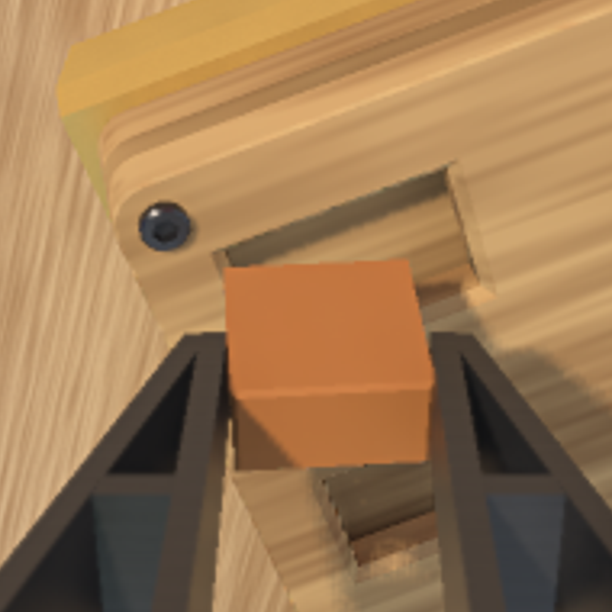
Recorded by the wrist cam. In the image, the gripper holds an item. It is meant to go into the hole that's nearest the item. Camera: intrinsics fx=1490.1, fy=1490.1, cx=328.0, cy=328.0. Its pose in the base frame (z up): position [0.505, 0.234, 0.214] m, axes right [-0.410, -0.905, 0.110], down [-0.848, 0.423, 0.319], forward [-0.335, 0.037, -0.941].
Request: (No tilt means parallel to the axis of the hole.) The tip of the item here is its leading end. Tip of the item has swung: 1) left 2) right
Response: 2
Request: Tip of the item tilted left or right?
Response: Right
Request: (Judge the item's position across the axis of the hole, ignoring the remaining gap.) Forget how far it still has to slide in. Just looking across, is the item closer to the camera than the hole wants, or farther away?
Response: closer
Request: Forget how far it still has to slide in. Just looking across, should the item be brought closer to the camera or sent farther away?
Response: farther away
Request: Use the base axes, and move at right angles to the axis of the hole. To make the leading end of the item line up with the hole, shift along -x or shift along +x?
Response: -x
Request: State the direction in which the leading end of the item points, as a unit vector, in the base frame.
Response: [0.30, -0.15, -0.94]
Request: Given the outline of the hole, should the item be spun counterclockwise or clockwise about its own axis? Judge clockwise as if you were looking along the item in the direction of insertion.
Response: counterclockwise
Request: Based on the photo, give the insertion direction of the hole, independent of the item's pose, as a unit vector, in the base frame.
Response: [0.33, -0.03, -0.94]
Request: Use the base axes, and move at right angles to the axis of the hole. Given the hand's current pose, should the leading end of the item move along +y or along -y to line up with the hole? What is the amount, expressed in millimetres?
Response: 4.9 mm -y
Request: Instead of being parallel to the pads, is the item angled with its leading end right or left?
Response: left
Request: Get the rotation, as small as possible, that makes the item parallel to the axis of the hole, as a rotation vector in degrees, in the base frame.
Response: [7, -2, 2]
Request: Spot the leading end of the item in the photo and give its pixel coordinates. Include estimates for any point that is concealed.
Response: [315, 300]
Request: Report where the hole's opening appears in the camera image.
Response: [359, 275]
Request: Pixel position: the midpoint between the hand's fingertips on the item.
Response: [328, 372]
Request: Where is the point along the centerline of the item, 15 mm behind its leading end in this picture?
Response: [328, 391]
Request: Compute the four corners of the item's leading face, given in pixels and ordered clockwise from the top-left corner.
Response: [228, 268], [401, 260], [398, 330], [231, 338]
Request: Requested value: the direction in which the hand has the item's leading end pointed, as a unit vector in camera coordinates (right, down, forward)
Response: [-0.09, -0.62, 0.78]
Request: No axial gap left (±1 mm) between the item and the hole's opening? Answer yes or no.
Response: no
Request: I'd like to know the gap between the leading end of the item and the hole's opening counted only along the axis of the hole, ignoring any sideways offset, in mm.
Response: 11.6
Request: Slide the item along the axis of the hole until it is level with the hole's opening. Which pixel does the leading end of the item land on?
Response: [294, 240]
